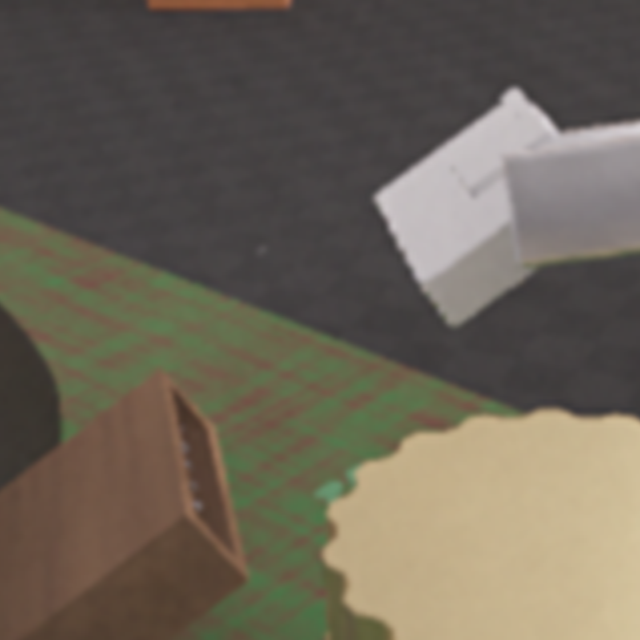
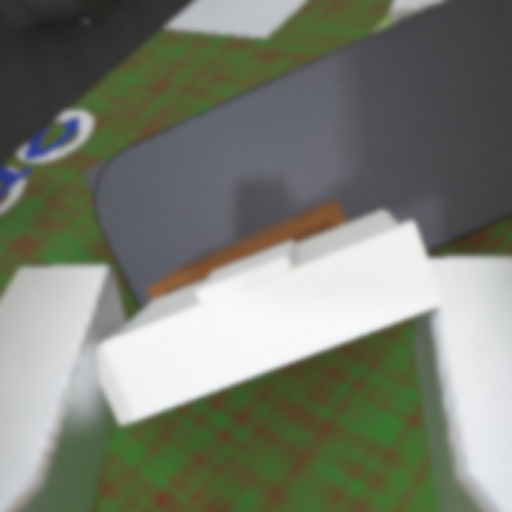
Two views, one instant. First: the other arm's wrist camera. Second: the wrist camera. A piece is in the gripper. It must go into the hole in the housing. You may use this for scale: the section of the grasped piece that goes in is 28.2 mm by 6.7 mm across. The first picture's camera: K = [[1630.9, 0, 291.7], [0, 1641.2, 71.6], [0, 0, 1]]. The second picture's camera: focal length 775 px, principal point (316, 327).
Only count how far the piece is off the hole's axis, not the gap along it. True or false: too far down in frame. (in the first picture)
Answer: False

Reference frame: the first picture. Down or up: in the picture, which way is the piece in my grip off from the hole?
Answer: up

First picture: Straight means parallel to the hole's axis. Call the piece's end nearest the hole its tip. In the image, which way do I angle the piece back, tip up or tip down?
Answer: Tip down

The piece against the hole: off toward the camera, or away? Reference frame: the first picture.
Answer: away

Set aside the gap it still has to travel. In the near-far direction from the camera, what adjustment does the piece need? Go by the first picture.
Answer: Move it nearer the camera.

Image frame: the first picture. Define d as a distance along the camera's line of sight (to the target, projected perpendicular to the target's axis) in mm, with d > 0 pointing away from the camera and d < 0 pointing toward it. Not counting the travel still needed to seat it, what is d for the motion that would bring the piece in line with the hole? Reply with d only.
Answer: -5.2
